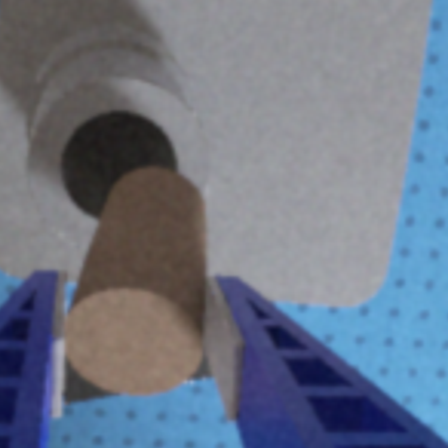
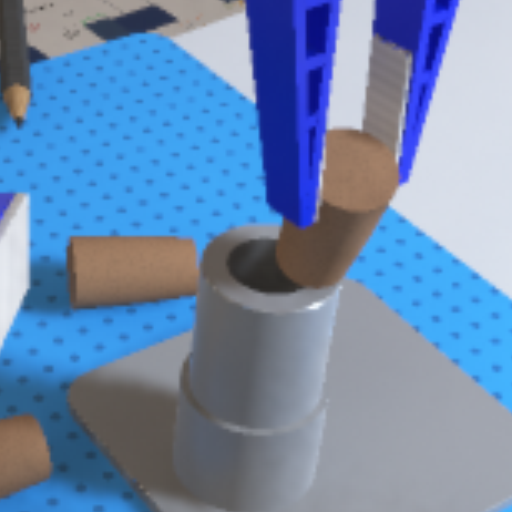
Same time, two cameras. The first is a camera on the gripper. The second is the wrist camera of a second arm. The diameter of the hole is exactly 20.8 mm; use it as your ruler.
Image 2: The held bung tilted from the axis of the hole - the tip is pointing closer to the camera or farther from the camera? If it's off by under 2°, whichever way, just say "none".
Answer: Farther

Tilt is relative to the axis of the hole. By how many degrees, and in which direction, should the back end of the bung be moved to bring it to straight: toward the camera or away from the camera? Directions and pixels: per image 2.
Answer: 19°, away from the camera

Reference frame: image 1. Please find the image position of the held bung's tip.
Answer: [156, 209]

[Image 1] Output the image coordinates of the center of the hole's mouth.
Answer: [119, 168]

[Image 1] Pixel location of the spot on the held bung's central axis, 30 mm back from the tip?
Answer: [136, 321]

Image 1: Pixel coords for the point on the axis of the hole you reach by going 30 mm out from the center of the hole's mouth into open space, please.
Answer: [125, 216]

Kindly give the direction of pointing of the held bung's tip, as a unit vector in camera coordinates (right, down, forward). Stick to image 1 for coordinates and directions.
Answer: [0.18, -0.63, 0.76]

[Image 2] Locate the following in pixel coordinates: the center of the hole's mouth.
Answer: [271, 265]

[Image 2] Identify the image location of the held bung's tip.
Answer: [312, 255]

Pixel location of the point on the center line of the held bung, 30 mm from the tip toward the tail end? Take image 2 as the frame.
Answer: [344, 183]

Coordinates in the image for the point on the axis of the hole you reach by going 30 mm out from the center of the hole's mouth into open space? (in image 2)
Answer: [286, 158]

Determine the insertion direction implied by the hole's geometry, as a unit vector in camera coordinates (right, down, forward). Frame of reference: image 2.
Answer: [-0.08, 0.79, 0.60]

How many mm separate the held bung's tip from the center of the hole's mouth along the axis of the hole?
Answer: 4.2 mm

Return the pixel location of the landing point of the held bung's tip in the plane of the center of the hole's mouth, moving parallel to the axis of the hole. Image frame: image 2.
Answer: [310, 269]

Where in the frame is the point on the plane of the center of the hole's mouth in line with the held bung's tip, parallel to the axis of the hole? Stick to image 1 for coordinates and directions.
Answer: [155, 202]
